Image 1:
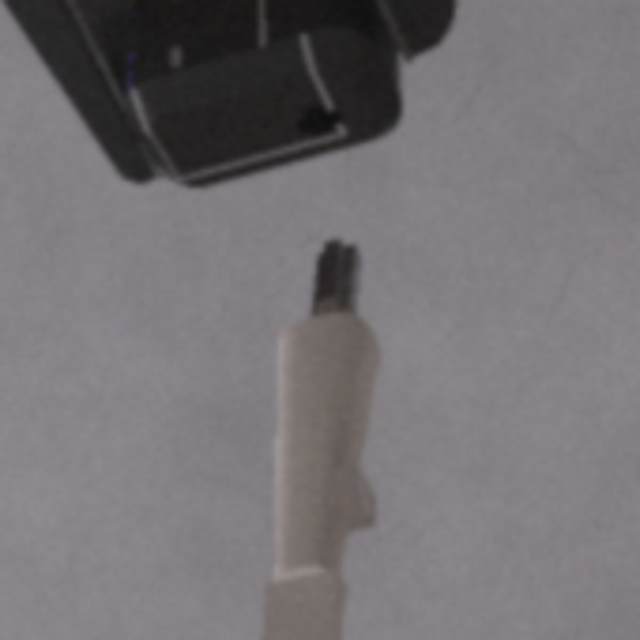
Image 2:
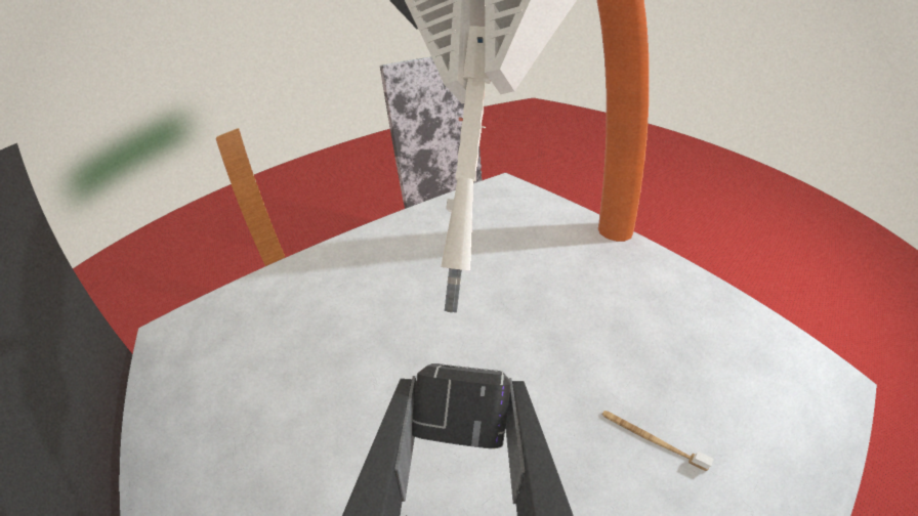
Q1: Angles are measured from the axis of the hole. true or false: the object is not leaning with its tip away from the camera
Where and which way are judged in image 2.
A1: false

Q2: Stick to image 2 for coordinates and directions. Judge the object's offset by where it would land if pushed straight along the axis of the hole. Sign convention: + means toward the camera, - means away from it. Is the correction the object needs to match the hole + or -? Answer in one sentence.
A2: The correction is +.

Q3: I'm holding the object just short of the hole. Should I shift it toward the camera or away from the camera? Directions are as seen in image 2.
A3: I should shift it toward the camera.

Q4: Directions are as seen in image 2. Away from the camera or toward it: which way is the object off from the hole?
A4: away

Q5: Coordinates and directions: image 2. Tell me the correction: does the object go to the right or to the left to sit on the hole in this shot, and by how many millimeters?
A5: To the right, 0.9 millimeters
